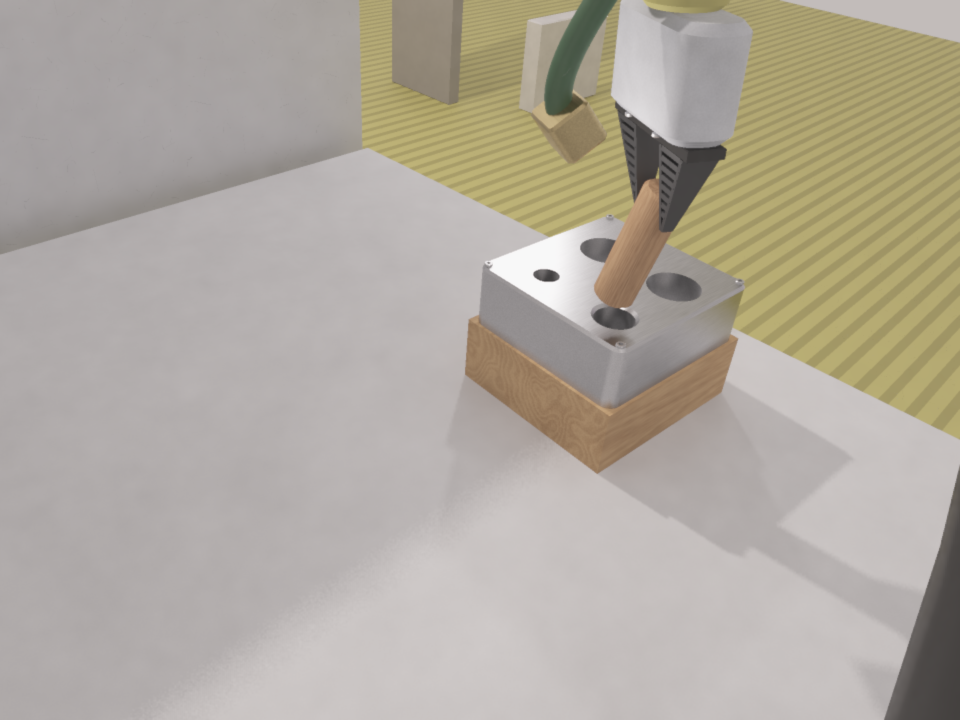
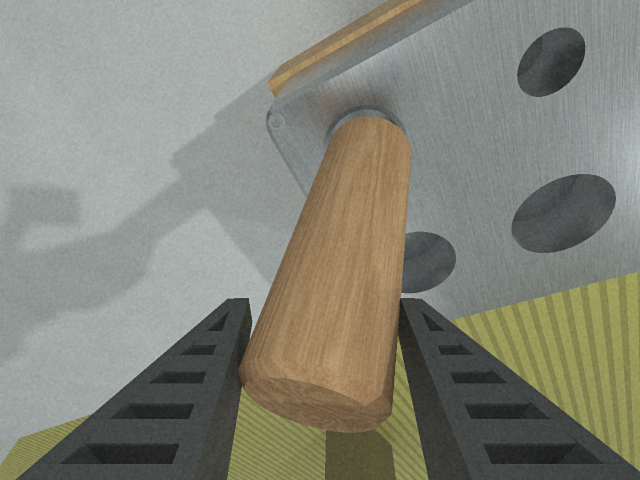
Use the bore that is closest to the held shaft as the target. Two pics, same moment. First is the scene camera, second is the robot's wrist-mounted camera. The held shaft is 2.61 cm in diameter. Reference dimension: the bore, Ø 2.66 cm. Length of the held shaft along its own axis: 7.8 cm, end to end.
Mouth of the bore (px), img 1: [615, 316]
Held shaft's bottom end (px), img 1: [612, 295]
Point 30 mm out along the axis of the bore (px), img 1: [623, 274]
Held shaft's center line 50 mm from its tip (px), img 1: [646, 231]
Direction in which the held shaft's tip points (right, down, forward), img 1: [-0.27, 0.68, 0.68]
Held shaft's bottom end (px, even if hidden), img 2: [369, 153]
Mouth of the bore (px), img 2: [364, 149]
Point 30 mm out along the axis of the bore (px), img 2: [371, 187]
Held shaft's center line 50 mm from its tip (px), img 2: [340, 274]
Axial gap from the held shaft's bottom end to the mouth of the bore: 15.3 mm
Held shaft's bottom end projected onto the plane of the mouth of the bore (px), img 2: [365, 137]
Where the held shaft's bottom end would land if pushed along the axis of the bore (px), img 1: [608, 316]
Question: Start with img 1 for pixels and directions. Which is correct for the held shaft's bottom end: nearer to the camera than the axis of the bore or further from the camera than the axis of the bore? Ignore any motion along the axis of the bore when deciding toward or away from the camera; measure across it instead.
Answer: Nearer
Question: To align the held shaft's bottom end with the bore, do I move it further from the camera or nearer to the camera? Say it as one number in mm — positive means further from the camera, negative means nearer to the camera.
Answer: 2.1
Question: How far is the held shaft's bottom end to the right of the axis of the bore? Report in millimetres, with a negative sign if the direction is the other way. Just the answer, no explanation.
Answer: -3.9
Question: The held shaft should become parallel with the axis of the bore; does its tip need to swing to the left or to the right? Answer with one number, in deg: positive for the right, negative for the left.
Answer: 14
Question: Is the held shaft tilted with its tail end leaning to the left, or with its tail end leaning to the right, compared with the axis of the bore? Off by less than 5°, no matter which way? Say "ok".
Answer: Right
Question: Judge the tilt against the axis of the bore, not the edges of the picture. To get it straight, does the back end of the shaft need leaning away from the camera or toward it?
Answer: Away from the camera
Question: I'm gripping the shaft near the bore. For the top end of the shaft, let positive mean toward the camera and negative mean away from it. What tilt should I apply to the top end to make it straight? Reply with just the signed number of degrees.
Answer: -5
